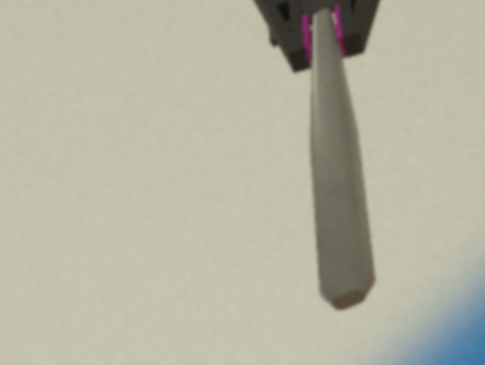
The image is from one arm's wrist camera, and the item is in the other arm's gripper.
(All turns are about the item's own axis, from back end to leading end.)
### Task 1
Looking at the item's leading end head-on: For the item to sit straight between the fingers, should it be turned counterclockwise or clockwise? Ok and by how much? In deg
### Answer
clockwise, 15°
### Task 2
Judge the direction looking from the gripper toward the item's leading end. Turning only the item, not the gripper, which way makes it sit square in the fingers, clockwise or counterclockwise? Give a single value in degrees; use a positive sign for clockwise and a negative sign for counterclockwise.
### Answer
-15
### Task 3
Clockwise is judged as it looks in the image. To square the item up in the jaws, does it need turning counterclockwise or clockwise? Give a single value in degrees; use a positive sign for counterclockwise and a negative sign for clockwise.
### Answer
-15
